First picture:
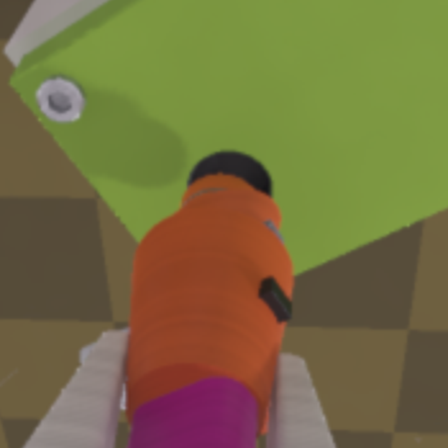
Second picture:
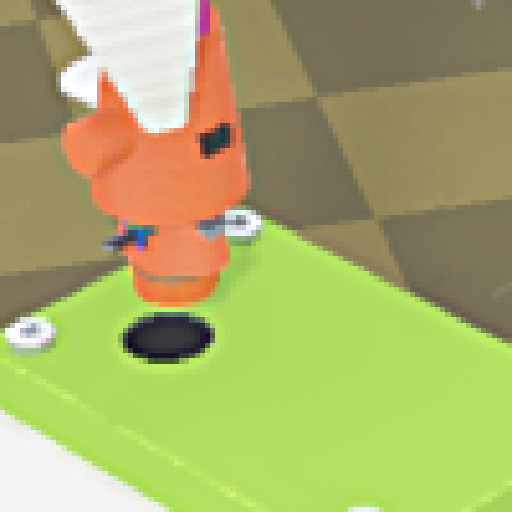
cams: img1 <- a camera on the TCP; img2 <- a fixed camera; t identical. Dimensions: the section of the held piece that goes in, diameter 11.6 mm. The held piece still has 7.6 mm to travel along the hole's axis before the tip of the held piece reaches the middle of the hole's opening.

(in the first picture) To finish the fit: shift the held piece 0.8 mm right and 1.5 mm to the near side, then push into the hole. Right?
No. That move goes the wrong way. Shift the held piece 0.8 mm right and 1.5 mm to the far side. Then push it straight in.
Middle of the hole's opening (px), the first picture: (229, 189)
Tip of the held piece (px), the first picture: (221, 208)
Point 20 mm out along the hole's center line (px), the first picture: (219, 271)
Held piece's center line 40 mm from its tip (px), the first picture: (194, 417)
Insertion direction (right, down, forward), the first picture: [0.09, -0.65, 0.76]
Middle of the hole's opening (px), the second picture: (168, 337)
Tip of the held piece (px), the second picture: (176, 285)
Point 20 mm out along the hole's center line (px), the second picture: (160, 209)
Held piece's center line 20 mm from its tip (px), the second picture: (168, 154)
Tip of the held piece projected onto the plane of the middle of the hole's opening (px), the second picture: (178, 333)
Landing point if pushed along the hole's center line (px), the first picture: (225, 179)

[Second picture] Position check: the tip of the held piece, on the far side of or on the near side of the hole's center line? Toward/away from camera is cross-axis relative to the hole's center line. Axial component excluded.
Far side

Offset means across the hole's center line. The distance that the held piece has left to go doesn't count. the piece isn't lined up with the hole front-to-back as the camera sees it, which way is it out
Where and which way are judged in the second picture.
back, away from the camera

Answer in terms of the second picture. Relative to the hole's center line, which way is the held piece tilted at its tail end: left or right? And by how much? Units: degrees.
0°
